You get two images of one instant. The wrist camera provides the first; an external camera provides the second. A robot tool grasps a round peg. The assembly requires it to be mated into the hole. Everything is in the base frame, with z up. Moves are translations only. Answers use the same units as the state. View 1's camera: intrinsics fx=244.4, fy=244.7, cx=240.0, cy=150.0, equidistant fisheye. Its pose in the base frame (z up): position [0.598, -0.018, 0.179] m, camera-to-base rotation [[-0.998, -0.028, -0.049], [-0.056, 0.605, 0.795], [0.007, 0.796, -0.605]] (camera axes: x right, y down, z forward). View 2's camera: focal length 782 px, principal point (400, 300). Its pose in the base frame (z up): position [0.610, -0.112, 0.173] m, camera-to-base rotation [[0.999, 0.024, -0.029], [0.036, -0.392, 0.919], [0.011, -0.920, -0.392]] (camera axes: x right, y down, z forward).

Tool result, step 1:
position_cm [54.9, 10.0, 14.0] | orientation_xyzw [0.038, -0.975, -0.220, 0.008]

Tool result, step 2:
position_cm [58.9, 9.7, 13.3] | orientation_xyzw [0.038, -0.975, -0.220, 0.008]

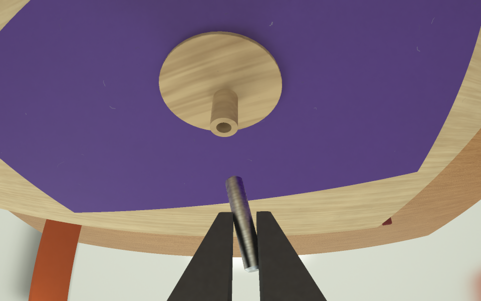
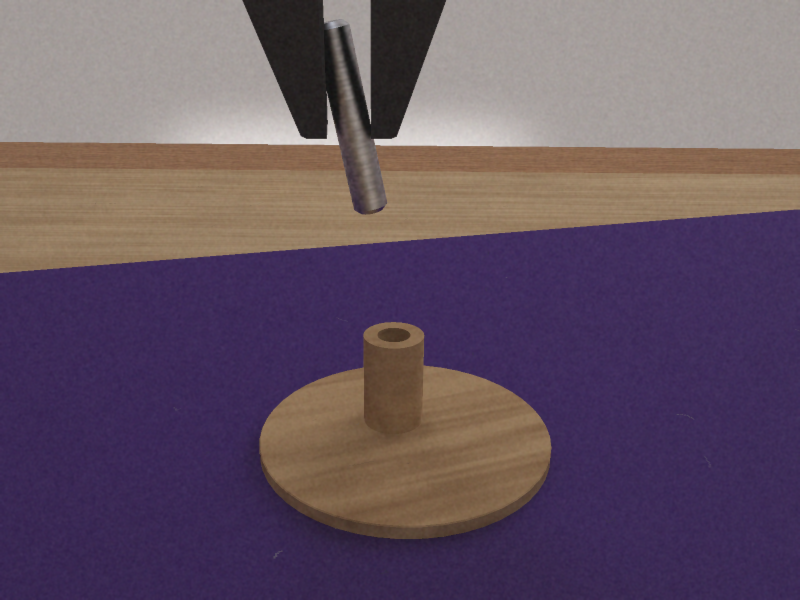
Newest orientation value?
[0.038, -0.975, -0.220, 0.008]
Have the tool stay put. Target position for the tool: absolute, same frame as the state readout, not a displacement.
[58.9, 9.7, 13.3]
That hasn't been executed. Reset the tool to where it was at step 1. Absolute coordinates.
[54.9, 10.0, 14.0]
